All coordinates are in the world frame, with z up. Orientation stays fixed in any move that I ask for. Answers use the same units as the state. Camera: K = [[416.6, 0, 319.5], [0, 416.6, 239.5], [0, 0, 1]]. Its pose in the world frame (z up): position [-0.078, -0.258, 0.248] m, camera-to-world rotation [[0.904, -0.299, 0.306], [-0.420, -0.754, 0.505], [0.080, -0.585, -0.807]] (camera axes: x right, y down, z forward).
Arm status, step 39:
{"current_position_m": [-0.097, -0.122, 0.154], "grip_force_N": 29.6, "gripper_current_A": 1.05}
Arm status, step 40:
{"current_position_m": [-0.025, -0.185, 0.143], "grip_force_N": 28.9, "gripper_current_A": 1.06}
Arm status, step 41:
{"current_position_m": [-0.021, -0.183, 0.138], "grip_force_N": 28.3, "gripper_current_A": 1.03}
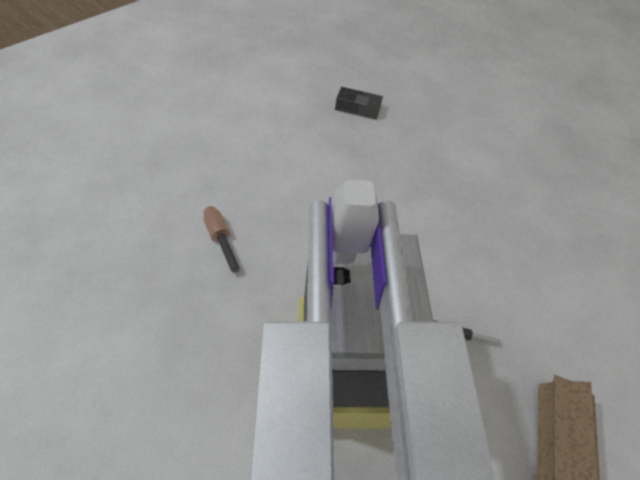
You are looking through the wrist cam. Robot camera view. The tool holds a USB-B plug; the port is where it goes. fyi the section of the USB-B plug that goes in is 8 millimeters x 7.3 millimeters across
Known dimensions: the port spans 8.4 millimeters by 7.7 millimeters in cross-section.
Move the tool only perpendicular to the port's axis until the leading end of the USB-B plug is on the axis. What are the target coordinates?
[-0.022, -0.185, 0.138]
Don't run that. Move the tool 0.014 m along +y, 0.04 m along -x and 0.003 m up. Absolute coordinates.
[-0.061, -0.169, 0.141]
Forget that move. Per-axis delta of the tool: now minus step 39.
[0.076, -0.061, -0.016]
